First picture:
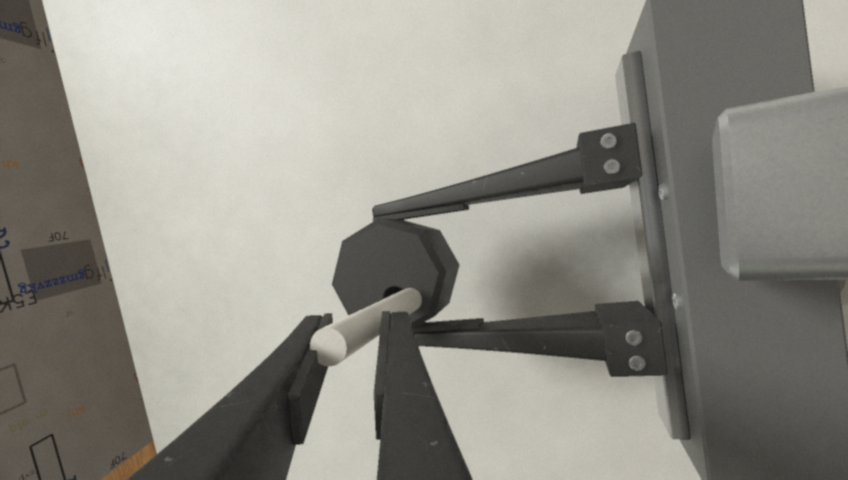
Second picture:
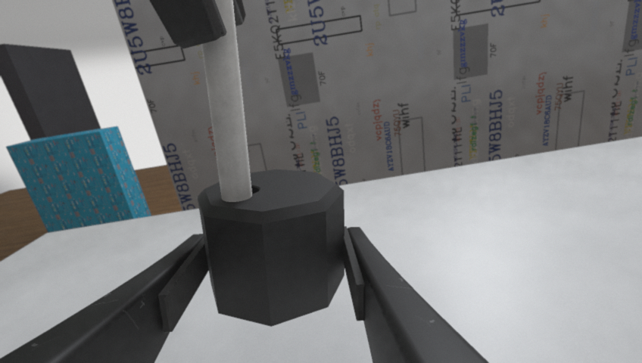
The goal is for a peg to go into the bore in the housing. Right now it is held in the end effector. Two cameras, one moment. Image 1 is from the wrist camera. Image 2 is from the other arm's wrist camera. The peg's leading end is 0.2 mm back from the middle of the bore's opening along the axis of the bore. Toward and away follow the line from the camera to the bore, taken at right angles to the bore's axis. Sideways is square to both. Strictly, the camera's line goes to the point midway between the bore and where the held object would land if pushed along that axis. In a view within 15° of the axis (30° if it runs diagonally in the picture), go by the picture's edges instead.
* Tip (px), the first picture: (410, 299)
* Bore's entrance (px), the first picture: (394, 298)
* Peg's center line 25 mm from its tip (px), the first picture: (388, 312)
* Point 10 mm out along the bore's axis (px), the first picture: (385, 303)
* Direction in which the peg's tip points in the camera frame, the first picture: [0.22, -0.03, 0.97]
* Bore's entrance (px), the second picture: (243, 190)
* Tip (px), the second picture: (237, 196)
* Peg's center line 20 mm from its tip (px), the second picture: (228, 123)
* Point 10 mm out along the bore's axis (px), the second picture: (240, 157)
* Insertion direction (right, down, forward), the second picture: [0.02, 0.95, 0.31]
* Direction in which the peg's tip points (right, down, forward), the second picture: [0.02, 0.95, 0.31]
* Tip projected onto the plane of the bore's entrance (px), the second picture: (237, 197)
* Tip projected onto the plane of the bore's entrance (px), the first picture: (410, 299)
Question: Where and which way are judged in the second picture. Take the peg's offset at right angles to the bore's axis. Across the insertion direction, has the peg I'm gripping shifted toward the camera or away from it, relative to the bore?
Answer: It has shifted toward the camera.
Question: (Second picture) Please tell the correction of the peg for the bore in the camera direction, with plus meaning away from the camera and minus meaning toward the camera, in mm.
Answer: +5 mm
